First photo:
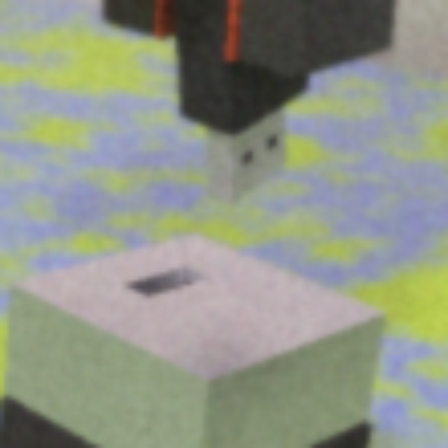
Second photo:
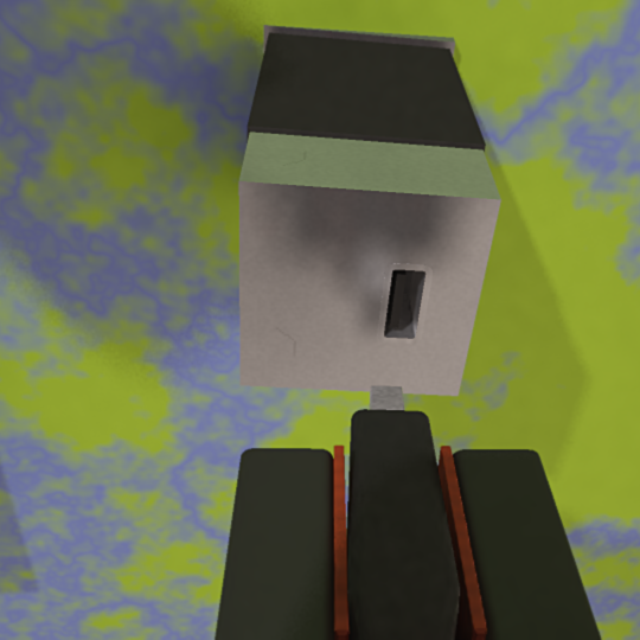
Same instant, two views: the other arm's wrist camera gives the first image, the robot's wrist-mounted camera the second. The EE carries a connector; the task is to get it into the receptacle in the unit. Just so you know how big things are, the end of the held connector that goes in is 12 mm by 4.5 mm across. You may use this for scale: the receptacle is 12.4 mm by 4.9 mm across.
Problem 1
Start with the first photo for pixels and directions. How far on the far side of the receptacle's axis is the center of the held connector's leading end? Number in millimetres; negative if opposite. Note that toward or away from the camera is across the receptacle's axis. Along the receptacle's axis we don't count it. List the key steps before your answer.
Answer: The first photo: tip at (247, 181), receptacle at (166, 281)
The second photo: tip at (384, 423), receptacle at (404, 305)
Let g be the gap along the axis, d the offset away from the first photo's camera, and s the offset to the right in the first photo
s ≈ 9.3 mm
In the first photo it looks 14.7 mm out along the axis: 0.93 g + 0.37 d - 0.01 s = 14.7
In the second photo it looks 16.4 mm out along the axis: 0.59 g + 0.72 d + 0.37 s = 16.4
Solving: g = 13.0 mm, d = 7.4 mm
Answer: 7.4
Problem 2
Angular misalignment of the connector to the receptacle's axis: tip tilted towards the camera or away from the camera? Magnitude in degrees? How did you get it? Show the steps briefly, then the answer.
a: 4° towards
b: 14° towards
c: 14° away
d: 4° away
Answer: If it were straight, the connector would be seen about 73° from end-on
It's seen about 59° from end-on
Its rear end leans 73 - 59 = 14° towards the camera, so its tip points away from the camera
Answer: c
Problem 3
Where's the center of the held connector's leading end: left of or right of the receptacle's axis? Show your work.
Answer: Tip at (247, 181), receptacle at (166, 281)
Gap along the axis ≈ 13.0 mm
Pushed straight in, it lands at (236, 270)
Its miss has a component of 68.0 px right
Scale that way ≈ 7.31 px/mm
Offset = 68.0 / 7.31 = 9.3 mm
Answer: right
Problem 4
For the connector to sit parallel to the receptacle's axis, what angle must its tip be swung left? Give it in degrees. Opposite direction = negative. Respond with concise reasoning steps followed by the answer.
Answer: Tip at (247, 181)
10 mm back along its center line: (245, 117)
If it were straight, that would be at (256, 111)
The difference has a component of 10.3 px left
At about 7.48 px/mm, that's 10.3 / 7.48 = 1.4 mm
Its rear end leans asin(1.4 / 10) = 8° that way, so its tip points right
Answer: 8
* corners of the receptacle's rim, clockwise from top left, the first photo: (121, 285), (184, 266), (211, 278), (147, 297)
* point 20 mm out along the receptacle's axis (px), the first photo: (182, 139)
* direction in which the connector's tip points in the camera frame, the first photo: [0.01, 0.84, 0.54]
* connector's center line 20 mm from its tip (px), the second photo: (389, 503)
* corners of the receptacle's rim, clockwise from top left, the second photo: (392, 268), (426, 271), (415, 338), (383, 337)
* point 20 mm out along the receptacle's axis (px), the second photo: (415, 396)
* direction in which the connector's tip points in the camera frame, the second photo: [-0.02, -0.36, 0.93]
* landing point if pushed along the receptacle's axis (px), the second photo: (380, 364)
